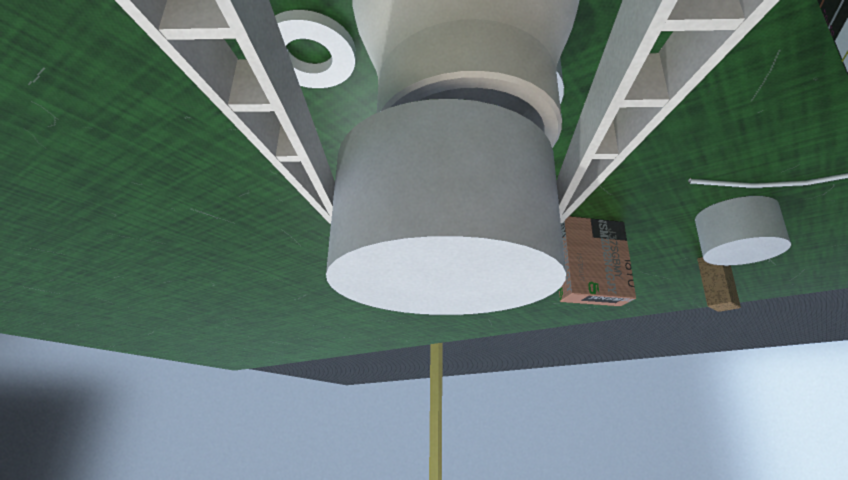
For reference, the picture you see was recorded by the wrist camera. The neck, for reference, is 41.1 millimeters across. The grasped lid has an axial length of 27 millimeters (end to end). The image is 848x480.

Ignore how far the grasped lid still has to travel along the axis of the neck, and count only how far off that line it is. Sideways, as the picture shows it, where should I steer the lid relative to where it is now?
Further right
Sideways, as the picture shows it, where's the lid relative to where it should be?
Too far left
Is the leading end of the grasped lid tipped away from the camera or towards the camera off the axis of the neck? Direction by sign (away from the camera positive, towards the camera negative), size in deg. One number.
0
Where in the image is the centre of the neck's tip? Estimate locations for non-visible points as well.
[467, 138]
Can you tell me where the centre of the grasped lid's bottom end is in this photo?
[444, 167]
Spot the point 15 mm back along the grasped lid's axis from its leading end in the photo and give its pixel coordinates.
[444, 229]
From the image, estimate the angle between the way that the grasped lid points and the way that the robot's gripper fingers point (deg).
90
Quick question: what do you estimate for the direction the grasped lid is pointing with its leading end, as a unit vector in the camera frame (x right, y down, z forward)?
[0.01, -0.92, 0.40]
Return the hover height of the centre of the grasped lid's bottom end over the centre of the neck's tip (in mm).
7.4
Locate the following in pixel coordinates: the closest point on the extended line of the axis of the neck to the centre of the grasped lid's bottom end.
[467, 167]
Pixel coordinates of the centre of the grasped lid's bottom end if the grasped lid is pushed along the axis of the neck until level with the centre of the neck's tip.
[444, 138]
